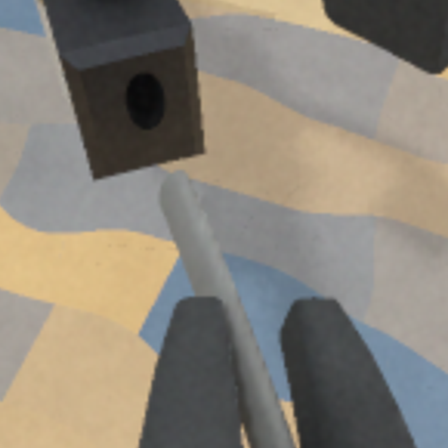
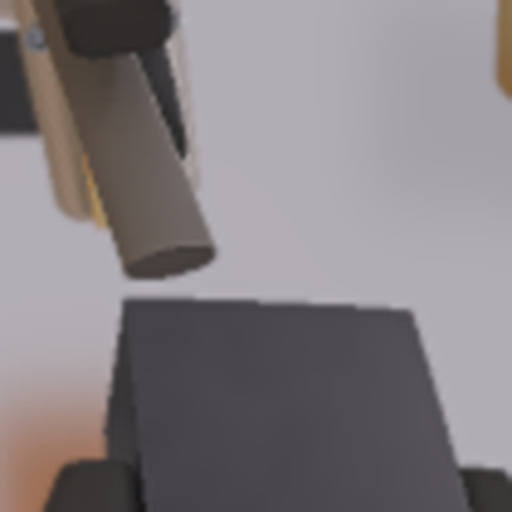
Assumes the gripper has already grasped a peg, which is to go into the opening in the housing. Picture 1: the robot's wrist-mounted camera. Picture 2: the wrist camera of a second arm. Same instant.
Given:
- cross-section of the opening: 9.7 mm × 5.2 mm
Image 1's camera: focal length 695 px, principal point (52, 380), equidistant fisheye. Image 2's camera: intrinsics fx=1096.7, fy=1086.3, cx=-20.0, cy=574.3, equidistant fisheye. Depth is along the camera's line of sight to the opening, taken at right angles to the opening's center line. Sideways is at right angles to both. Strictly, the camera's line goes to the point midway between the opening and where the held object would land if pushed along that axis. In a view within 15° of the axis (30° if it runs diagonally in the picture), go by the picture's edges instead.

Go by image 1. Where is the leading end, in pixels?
(173, 190)
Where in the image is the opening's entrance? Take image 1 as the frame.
(145, 101)
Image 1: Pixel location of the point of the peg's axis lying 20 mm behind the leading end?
(227, 325)
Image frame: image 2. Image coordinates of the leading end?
(171, 263)
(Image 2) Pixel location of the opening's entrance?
(274, 349)
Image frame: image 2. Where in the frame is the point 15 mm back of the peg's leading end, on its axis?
(129, 149)
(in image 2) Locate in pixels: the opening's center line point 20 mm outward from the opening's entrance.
(238, 192)
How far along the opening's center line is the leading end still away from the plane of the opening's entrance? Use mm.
9 mm
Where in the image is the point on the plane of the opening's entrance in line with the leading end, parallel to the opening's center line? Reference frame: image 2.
(183, 343)
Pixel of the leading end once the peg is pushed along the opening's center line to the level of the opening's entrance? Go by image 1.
(156, 144)
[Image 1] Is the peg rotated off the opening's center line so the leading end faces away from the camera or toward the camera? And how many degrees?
Toward, 9.7°
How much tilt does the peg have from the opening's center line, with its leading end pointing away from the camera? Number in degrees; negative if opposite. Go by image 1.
-9.7
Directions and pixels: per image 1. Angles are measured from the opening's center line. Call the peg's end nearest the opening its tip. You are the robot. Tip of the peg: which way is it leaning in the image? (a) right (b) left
b
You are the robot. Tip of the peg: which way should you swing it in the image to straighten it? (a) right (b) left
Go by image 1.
a
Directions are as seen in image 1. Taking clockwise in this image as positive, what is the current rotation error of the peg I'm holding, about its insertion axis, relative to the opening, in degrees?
+11.2°
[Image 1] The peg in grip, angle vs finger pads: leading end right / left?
Left
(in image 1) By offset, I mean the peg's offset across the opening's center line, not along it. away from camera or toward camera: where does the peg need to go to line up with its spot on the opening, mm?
toward camera, 8 mm
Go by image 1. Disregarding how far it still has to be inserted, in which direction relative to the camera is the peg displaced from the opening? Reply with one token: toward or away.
away
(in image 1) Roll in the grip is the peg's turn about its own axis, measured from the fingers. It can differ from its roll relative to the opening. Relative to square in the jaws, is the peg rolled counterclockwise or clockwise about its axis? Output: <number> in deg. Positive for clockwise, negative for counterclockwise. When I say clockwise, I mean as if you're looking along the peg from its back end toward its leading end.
0.6
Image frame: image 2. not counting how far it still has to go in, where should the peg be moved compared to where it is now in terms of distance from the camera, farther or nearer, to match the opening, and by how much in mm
farther, 3 mm
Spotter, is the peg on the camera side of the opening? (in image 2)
Yes
